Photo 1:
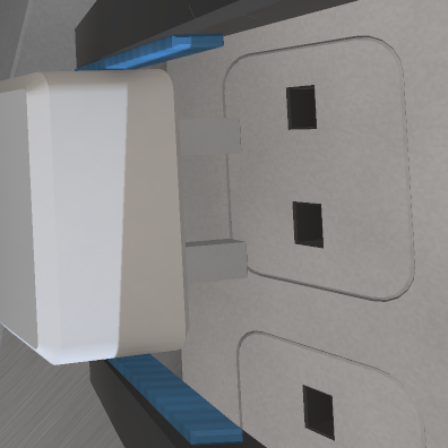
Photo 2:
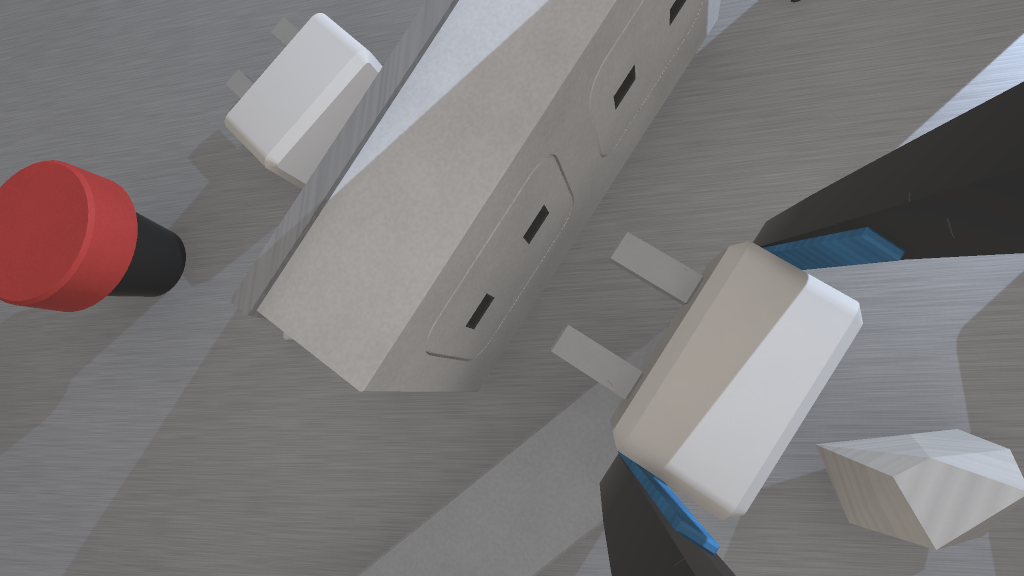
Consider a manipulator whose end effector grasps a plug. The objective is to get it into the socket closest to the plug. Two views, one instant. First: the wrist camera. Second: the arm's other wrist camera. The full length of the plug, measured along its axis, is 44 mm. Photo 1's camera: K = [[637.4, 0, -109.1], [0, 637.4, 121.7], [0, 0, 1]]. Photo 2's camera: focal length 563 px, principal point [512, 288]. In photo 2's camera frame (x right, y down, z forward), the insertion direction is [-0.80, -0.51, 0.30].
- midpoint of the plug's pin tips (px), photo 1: [237, 196]
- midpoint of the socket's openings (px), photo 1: [304, 165]
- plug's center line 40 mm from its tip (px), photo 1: [28, 210]
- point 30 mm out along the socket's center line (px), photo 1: [175, 174]
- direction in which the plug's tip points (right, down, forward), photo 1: [0.98, -0.04, 0.20]
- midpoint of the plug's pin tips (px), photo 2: [587, 291]
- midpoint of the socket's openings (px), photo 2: [508, 268]
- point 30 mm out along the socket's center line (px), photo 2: [630, 344]
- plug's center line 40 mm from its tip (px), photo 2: [767, 402]
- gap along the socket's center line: 17.1 mm
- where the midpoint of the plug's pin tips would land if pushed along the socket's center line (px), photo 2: [519, 249]
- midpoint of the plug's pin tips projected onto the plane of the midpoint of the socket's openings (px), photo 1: [308, 190]
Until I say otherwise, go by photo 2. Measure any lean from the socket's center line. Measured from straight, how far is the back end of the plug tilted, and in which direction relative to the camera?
7°, away from the camera
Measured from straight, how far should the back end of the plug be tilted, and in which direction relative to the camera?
7°, toward the camera
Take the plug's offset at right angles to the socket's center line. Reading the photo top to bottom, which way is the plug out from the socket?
Toward the top
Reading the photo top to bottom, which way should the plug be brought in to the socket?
Toward the bottom
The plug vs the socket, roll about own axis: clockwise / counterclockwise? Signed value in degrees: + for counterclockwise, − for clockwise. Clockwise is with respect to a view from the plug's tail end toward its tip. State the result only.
0
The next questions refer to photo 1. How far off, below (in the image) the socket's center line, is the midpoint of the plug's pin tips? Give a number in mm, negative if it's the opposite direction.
+4.6
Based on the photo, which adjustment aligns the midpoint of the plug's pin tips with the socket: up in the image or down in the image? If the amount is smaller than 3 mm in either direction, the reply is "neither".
up
